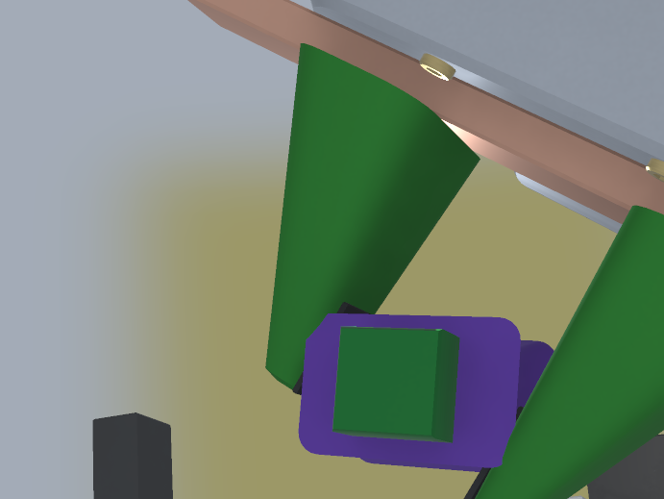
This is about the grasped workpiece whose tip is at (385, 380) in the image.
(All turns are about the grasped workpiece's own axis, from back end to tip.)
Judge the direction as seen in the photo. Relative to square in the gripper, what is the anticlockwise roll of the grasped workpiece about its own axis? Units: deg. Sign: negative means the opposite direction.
+27
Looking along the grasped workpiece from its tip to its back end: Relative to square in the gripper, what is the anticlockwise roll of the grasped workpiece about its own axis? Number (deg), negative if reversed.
+27
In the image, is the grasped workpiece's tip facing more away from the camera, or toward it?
Toward
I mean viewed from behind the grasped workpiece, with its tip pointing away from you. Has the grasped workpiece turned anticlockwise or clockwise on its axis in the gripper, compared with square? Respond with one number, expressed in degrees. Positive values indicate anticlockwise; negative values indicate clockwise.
-27
